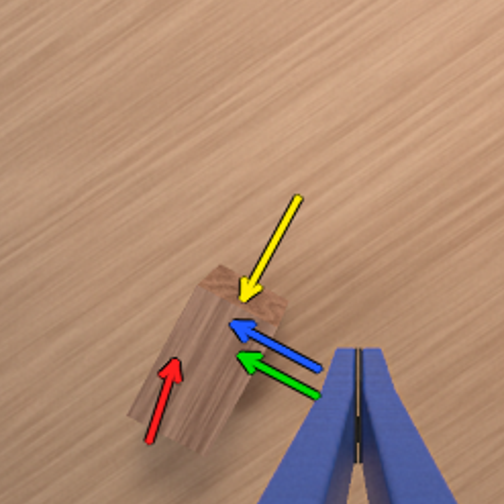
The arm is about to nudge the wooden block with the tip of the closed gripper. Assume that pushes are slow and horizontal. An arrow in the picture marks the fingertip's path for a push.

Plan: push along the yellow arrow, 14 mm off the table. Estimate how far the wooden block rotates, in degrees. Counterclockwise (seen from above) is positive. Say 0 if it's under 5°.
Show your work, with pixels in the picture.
The push goes from (298, 198) to (243, 298).
In the picture, it goes mostly down.
The center of mass is at (213, 353). Projected to the push's height, it's at (216, 350).
The push's line passes through the center of mass.
Pushing down, through the center of mass, slides it with almost no turn.
Answer: 0
